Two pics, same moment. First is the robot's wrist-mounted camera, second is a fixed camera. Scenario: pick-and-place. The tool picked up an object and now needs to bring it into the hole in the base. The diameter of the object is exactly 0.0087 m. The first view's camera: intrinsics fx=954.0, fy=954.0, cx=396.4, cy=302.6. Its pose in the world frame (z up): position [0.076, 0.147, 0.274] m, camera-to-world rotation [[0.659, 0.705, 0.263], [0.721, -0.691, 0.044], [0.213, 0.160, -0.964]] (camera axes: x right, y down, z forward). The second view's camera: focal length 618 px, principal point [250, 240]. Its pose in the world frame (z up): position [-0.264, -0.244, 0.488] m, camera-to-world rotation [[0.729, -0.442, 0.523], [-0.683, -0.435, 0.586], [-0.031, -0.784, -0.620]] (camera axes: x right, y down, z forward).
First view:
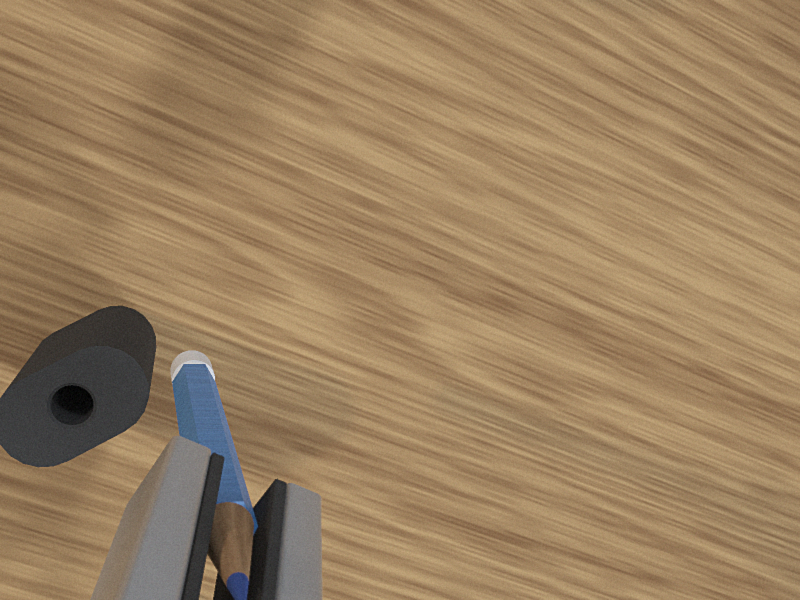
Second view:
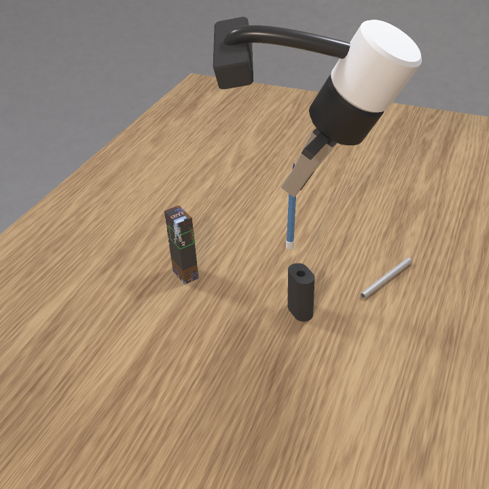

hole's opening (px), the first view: [71, 406]
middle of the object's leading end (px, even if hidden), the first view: [191, 368]
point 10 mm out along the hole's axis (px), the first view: [66, 418]
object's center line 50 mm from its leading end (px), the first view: [208, 447]
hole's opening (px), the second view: [301, 273]
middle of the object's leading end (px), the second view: [289, 247]
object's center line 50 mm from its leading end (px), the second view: [291, 208]
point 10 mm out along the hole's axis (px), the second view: [301, 266]
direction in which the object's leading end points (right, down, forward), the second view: [0.00, 0.81, 0.58]
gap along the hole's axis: 13.7 mm
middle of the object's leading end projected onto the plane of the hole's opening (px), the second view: [289, 257]
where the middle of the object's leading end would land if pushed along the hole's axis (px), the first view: [190, 355]
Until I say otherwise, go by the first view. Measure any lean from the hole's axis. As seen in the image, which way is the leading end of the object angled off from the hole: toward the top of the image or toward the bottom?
top
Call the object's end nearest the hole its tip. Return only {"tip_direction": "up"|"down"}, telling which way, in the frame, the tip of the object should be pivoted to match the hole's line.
{"tip_direction": "down"}
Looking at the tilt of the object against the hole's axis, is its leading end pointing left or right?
left
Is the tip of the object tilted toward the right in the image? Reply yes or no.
no
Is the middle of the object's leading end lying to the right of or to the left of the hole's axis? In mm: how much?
right, 26.5 mm
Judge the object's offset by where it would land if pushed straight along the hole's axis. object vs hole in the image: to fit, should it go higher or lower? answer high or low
low
